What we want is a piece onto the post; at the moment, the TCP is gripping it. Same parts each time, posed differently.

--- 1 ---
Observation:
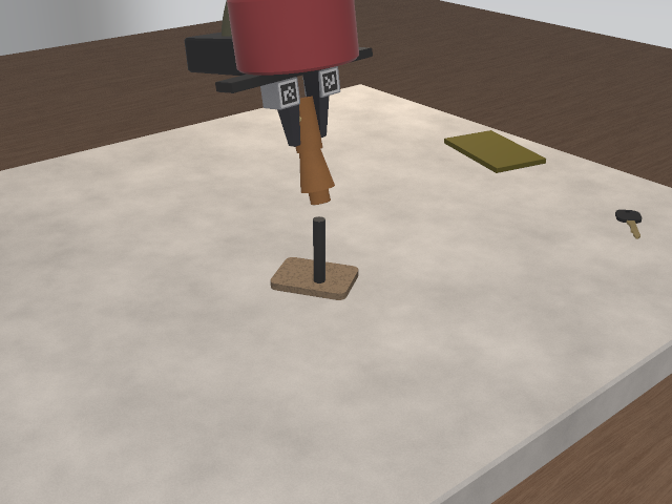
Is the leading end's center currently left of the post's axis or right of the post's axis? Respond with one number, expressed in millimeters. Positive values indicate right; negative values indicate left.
1.1
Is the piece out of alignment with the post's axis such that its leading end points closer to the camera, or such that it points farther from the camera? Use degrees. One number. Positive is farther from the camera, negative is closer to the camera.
-14
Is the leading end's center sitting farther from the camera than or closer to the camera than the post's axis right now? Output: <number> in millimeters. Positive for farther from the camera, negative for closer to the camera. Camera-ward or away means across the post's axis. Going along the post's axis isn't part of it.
-1.2
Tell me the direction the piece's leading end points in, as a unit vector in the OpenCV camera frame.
[0.20, 0.95, 0.23]

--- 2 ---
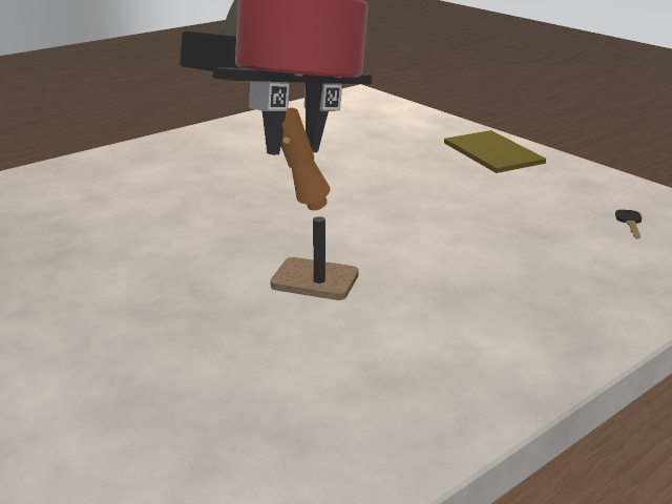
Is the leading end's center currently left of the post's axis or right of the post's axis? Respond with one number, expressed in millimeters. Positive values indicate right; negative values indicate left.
-1.0
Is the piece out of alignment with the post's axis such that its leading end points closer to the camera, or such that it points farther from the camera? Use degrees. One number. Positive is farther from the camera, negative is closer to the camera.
10
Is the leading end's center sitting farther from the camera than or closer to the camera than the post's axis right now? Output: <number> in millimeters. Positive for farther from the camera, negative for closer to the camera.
-4.0
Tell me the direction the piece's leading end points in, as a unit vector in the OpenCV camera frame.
[0.28, 0.75, 0.60]

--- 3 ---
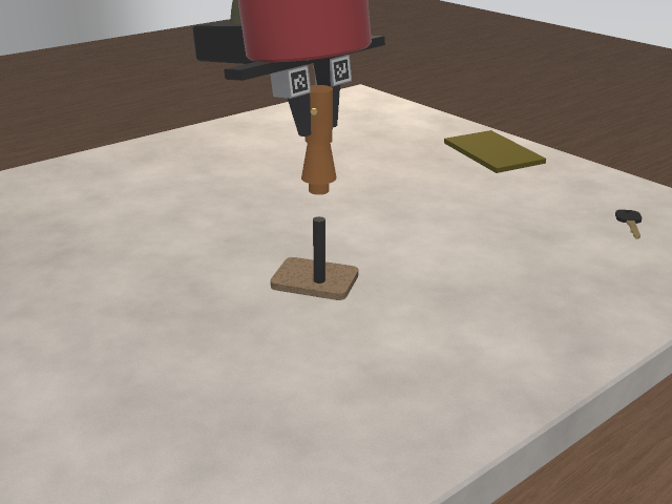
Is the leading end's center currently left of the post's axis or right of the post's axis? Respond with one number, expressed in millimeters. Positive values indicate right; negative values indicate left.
0.0
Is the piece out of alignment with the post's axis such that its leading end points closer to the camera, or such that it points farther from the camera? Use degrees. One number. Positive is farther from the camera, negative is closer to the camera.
0
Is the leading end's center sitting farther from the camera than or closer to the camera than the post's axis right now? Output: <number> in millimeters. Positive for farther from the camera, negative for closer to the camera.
0.0
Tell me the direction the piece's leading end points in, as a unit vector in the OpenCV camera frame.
[-0.01, 0.88, 0.47]

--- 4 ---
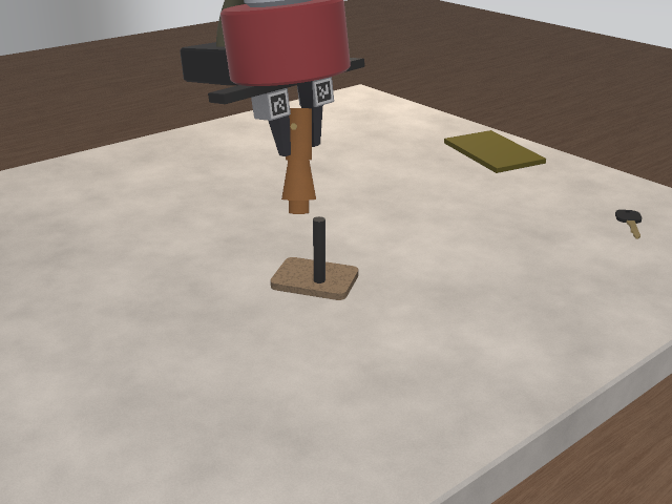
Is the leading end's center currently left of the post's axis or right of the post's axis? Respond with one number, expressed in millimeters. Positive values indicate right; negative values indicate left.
-13.2
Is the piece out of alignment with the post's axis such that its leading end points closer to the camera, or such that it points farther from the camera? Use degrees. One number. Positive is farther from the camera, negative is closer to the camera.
-20
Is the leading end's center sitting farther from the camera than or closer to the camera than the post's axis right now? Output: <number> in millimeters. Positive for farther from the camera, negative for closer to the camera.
-0.1
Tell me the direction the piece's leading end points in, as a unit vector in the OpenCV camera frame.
[0.00, 0.99, 0.14]

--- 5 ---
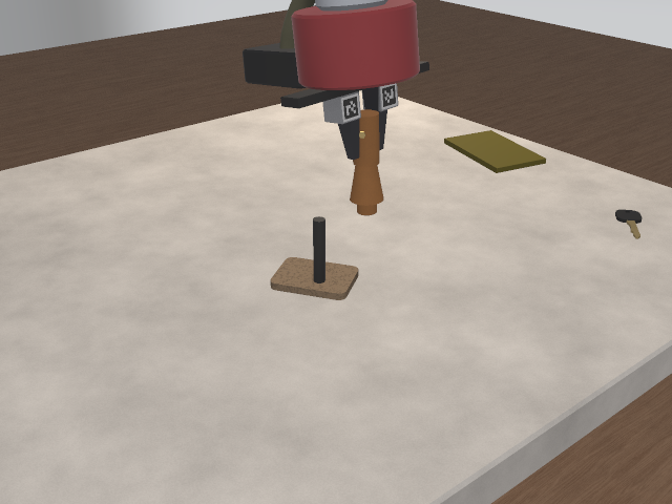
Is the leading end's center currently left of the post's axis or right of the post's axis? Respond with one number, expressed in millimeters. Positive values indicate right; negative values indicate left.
32.0
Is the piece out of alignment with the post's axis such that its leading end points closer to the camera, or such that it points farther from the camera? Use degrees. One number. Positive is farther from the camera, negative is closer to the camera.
-2
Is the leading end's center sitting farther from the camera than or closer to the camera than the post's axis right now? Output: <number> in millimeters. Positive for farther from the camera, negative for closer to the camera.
10.4
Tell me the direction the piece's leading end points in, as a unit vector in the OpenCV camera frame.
[0.03, 0.90, 0.43]

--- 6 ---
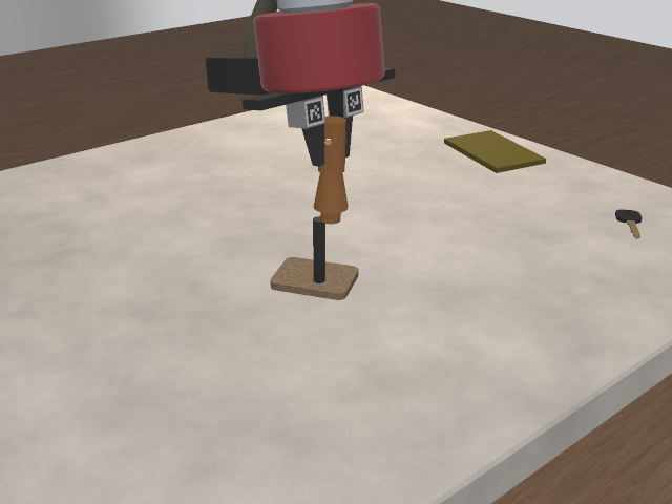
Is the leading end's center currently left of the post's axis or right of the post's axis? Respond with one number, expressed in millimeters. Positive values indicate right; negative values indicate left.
7.6
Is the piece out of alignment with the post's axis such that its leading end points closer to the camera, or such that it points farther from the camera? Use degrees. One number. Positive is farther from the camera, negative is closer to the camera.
-2
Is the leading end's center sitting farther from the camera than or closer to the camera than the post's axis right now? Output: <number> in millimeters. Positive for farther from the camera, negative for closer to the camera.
-3.6
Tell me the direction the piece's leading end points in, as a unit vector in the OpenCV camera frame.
[-0.02, 0.90, 0.43]

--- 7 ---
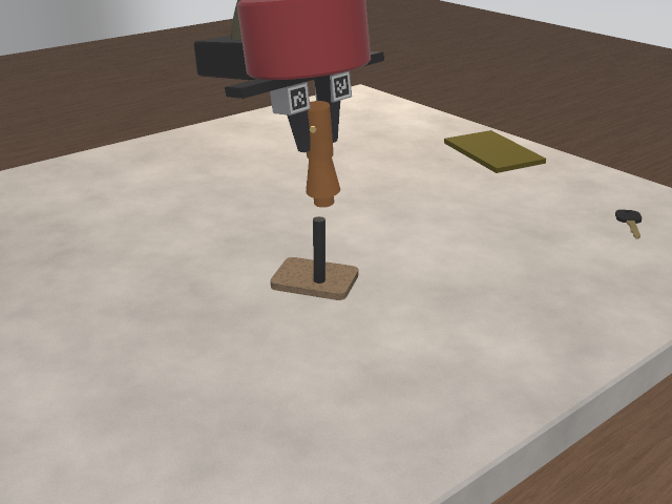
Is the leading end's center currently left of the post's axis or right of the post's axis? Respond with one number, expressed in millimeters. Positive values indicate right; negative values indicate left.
3.4
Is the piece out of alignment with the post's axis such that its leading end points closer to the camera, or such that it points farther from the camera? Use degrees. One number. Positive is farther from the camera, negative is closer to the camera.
4
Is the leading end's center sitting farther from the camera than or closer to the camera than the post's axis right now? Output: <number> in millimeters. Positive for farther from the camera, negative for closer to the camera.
3.9
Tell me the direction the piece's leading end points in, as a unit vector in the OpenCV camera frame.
[0.07, 0.85, 0.53]

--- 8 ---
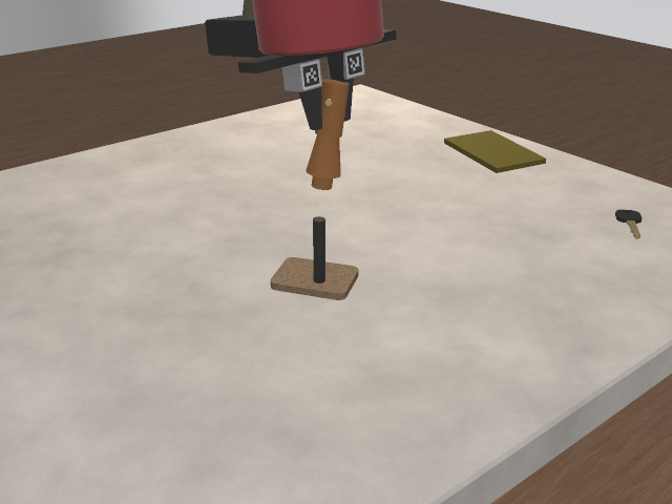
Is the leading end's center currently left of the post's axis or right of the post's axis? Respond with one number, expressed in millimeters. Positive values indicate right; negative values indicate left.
1.7
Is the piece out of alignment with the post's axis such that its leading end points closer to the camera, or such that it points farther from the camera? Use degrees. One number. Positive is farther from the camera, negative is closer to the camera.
-7
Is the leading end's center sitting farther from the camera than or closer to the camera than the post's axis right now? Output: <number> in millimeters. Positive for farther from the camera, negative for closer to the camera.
-1.4
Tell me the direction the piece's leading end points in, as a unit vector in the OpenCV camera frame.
[-0.13, 0.93, 0.35]
